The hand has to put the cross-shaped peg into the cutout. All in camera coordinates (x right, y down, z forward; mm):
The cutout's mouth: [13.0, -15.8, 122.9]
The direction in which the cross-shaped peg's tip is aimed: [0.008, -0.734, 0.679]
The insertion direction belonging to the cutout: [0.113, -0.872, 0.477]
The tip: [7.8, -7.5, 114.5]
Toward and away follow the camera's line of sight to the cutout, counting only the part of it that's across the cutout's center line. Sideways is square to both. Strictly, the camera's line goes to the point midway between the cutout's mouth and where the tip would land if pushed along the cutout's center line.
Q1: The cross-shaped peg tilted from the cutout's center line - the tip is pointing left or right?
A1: left
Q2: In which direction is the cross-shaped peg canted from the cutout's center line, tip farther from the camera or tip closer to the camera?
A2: farther
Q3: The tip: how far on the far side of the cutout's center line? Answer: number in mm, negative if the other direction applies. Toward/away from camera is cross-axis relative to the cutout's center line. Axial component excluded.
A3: -4
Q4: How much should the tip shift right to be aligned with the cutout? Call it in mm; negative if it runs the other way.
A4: 4
